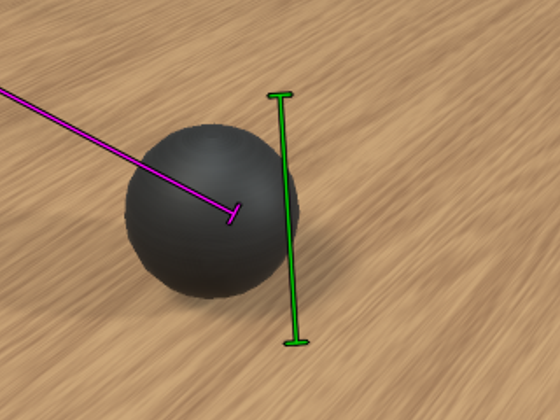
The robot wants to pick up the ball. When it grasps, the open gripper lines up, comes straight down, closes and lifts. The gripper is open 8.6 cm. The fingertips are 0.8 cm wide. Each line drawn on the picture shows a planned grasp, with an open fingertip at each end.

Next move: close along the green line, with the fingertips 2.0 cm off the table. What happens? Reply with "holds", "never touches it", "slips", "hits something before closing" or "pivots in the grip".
slips
